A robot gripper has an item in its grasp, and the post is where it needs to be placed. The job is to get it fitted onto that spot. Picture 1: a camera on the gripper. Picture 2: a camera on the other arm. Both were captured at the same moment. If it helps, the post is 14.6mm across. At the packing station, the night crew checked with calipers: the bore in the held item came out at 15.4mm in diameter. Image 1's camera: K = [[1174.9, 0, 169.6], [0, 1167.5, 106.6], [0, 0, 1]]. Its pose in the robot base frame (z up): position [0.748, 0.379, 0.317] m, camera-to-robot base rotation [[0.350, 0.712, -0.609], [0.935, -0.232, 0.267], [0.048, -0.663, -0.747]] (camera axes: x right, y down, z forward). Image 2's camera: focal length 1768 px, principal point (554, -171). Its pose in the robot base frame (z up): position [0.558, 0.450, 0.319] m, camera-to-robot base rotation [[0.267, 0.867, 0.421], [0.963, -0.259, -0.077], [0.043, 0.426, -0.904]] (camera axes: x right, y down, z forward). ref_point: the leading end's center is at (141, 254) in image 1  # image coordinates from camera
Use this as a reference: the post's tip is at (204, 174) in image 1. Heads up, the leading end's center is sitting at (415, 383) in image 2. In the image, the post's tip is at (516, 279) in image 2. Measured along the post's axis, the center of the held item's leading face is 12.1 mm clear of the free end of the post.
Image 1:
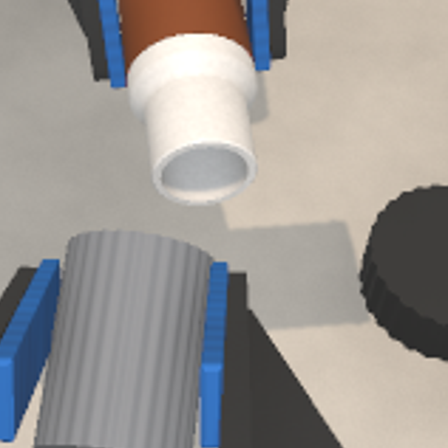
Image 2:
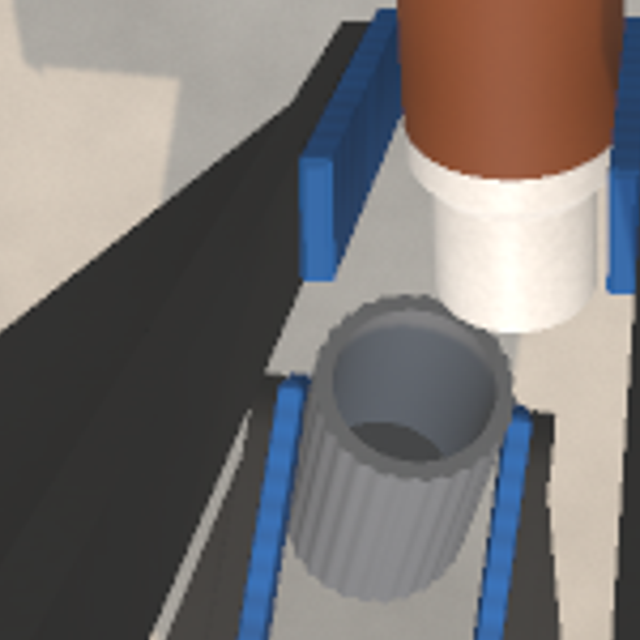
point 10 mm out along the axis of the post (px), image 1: (213, 235)
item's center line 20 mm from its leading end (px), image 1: (118, 410)
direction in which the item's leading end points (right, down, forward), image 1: [0.13, -0.91, 0.40]
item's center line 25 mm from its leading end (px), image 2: (377, 506)
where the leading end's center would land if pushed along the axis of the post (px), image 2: (410, 280)
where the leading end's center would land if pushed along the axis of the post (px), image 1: (134, 179)
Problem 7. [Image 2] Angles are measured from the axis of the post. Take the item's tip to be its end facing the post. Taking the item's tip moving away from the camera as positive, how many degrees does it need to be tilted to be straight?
19°
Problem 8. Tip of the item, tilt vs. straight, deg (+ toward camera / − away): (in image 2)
19°
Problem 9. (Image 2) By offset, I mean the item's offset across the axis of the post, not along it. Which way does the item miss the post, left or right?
left
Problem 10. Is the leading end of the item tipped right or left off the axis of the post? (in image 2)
right
